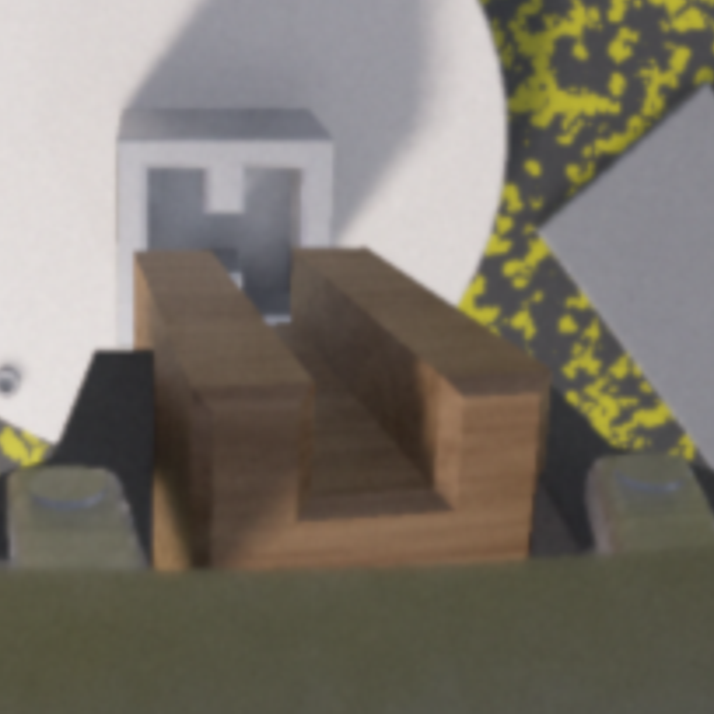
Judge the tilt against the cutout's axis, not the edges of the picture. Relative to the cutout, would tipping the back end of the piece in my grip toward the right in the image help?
No
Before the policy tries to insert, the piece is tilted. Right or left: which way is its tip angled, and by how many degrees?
Left, 5.4 degrees
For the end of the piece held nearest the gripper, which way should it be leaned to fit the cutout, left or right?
left
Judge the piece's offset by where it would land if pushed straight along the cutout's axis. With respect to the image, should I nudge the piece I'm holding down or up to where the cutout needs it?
down
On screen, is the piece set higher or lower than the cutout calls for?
higher
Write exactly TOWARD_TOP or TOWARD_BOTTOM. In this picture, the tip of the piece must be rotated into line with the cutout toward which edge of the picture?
TOWARD_TOP
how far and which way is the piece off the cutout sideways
1.9 mm left
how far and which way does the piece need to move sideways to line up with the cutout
1.9 mm right
